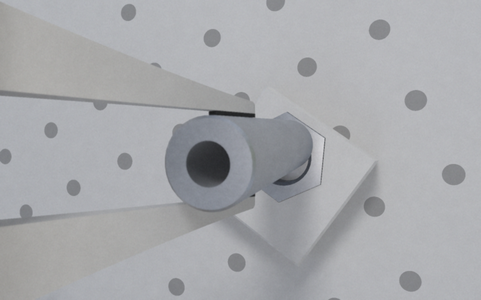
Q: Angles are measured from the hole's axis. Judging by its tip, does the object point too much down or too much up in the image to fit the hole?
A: up

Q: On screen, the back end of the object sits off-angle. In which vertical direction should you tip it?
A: Up

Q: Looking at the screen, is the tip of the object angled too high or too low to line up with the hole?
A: Too high

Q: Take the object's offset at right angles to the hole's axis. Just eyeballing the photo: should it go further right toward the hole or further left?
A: It should go further left.

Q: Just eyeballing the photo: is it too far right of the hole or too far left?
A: It's too far right.

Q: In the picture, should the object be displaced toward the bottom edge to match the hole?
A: Yes

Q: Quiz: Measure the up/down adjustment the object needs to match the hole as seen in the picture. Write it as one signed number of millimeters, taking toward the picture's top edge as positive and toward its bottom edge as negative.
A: -7.8 mm
